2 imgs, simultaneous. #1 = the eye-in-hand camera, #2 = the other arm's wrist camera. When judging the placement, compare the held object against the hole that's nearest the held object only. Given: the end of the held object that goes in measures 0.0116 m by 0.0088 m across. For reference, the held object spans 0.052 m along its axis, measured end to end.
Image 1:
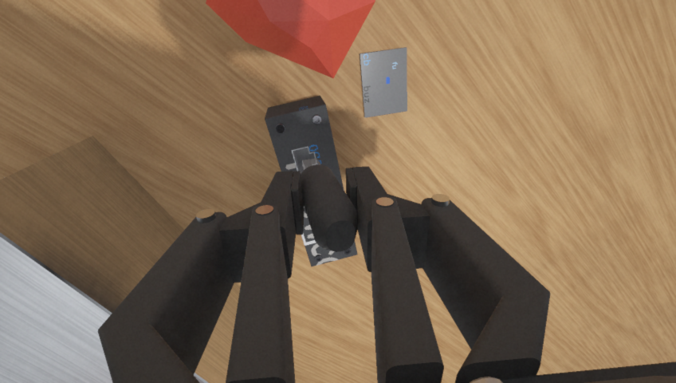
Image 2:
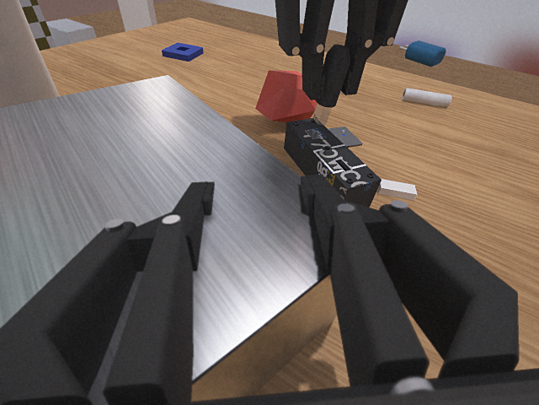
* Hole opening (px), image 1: [303, 161]
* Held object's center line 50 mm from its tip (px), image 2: [340, 50]
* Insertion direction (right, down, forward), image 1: [-0.15, -0.44, 0.88]

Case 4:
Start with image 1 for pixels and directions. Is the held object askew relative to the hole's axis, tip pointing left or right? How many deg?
Left, 6°

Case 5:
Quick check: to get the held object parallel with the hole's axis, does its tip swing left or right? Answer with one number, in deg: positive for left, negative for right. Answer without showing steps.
-6

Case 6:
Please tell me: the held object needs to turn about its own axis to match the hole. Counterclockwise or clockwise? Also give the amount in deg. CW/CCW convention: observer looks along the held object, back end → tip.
Counterclockwise, 9°

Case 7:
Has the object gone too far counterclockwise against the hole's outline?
No
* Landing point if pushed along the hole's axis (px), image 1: [308, 162]
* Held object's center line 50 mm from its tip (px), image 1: [339, 233]

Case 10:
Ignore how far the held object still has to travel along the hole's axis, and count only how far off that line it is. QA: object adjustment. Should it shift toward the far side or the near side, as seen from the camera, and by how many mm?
Near side, 1.0 mm

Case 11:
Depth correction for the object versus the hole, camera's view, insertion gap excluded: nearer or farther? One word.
nearer
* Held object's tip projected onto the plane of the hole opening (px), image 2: [316, 134]
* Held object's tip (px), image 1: [310, 171]
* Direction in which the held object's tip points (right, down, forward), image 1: [-0.25, -0.43, 0.87]

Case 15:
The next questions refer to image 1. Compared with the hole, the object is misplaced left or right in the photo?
Right
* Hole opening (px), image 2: [312, 134]
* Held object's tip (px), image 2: [319, 121]
